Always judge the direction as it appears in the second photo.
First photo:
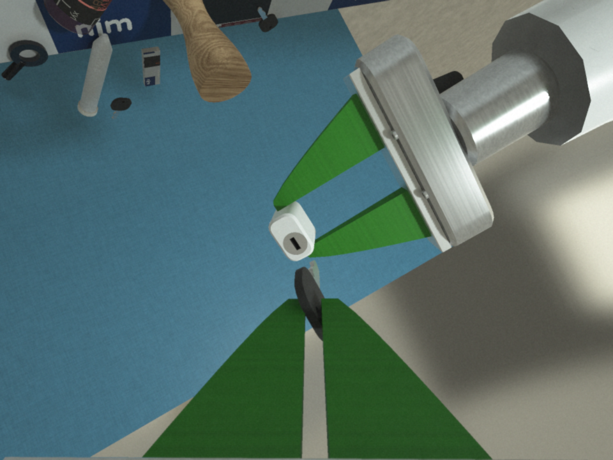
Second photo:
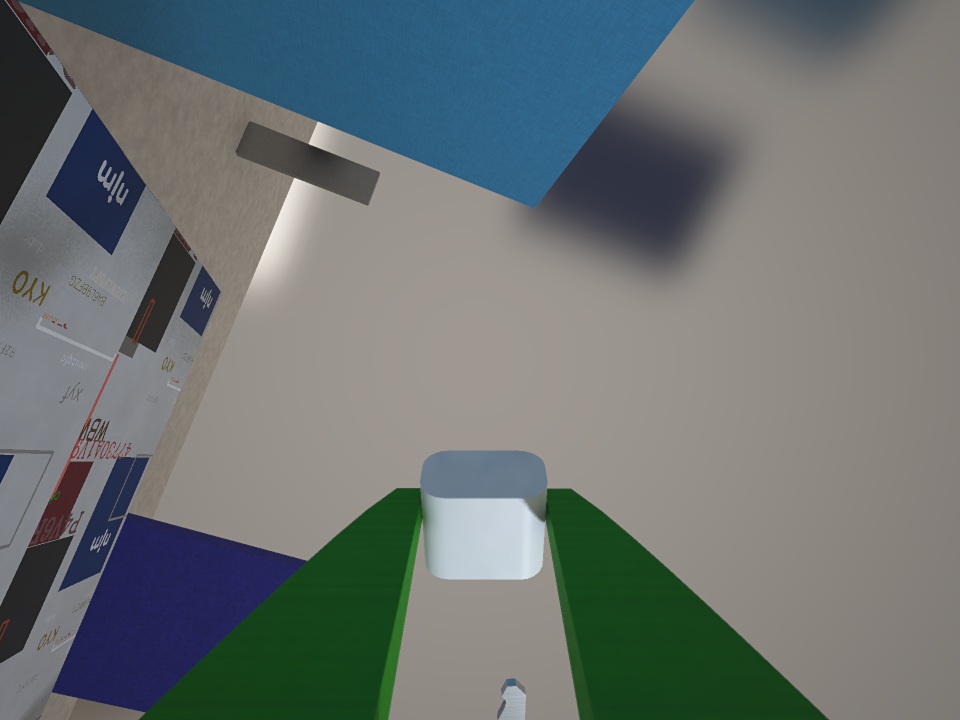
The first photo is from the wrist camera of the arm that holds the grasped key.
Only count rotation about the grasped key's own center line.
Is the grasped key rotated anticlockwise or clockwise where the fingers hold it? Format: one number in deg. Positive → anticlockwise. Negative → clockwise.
-26
